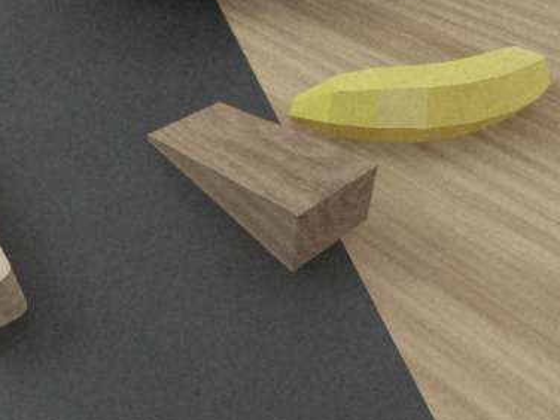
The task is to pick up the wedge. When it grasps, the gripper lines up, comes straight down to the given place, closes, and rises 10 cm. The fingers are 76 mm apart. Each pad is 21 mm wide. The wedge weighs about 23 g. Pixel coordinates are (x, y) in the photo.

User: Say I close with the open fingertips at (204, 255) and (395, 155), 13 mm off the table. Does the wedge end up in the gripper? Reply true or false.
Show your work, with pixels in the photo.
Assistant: Way in: clear.
The fingers overlap it by 11 mm from their tips.
Width at the pads: 34 mm
Once gripped, the pads press on it head-on.
Weight: about 23 g
Center of mass: (270, 175), 22 mm horizontally from the middle of where it's gripped
The pads can hold that.
Answer: true
